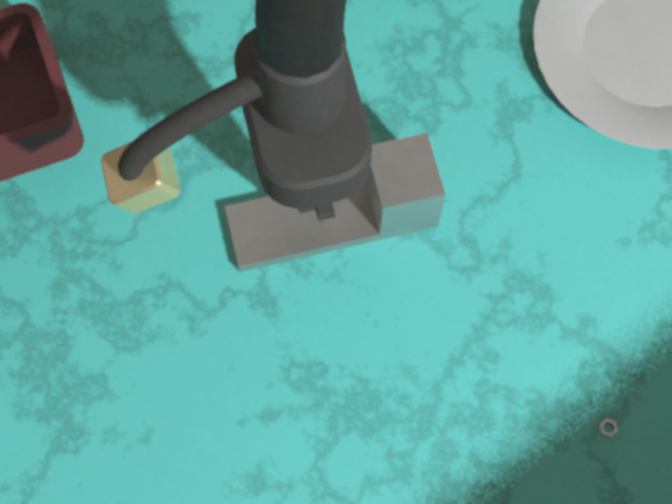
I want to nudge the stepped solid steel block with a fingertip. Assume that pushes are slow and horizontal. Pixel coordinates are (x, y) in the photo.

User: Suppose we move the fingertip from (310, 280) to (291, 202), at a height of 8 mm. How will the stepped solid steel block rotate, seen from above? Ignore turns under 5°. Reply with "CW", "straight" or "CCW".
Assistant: CW
